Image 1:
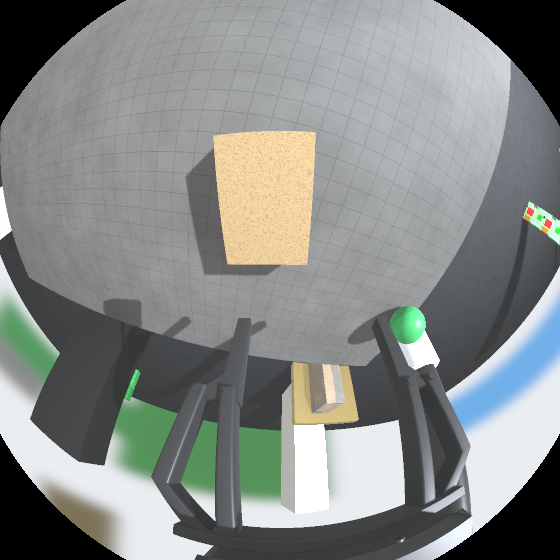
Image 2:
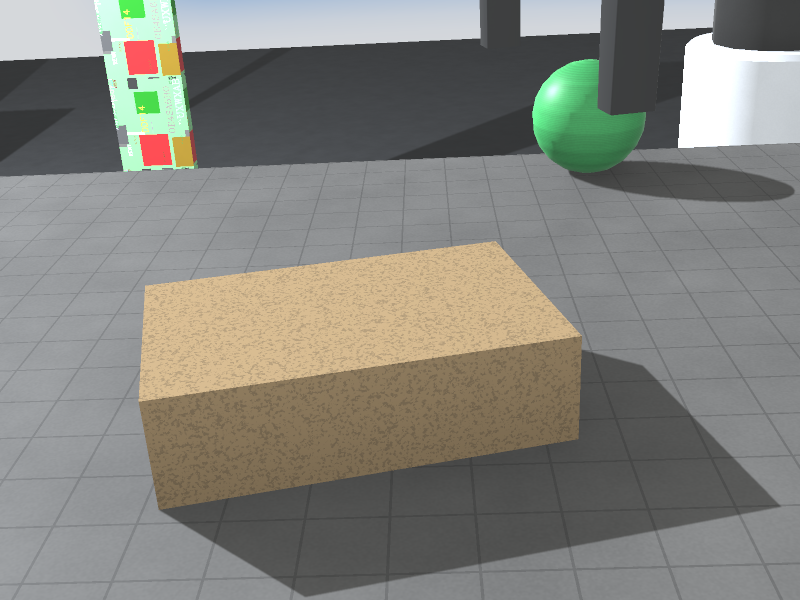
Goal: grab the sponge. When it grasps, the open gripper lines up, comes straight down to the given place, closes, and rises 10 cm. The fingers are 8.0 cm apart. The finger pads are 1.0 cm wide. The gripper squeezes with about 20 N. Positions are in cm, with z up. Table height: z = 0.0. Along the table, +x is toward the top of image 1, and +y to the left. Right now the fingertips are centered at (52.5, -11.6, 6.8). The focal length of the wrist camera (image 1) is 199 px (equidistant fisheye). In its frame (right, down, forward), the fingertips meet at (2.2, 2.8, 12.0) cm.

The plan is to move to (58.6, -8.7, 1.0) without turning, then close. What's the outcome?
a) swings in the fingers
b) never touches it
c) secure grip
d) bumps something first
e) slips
c
